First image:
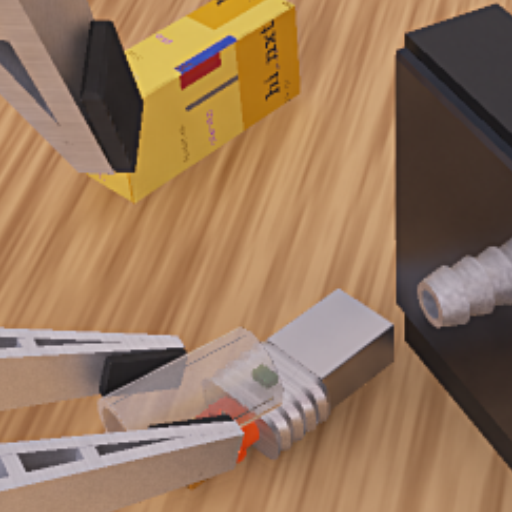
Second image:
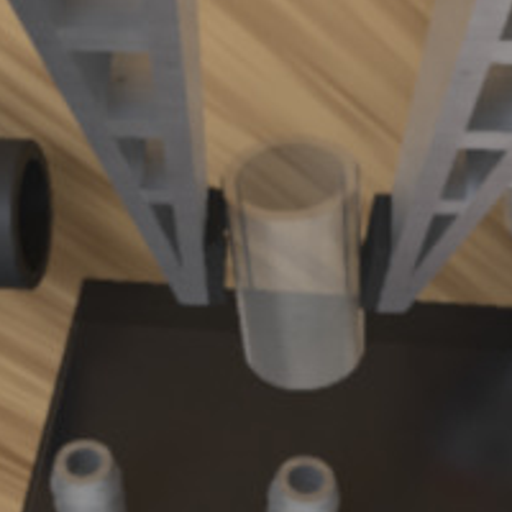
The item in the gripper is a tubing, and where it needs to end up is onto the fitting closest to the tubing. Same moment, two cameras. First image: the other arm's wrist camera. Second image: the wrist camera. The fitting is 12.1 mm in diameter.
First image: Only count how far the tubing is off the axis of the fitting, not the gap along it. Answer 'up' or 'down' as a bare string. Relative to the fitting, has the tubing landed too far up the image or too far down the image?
up

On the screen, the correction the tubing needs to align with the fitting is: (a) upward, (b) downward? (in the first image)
(b) downward

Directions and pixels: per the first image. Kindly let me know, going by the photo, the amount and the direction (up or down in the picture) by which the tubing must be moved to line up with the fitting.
Down, 1 mm

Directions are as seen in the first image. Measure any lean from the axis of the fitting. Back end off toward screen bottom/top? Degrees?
Toward screen bottom, 5.3°

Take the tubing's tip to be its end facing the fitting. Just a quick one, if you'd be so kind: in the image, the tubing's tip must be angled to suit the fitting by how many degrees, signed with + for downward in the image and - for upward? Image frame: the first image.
+5.3°

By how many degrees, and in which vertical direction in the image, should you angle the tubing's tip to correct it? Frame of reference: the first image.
5.3° down

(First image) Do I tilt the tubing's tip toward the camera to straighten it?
Yes.

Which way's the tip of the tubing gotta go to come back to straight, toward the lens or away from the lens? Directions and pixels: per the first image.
Toward

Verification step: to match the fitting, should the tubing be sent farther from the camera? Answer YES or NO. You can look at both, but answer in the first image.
YES

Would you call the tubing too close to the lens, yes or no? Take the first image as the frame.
Yes

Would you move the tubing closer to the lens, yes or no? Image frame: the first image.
No
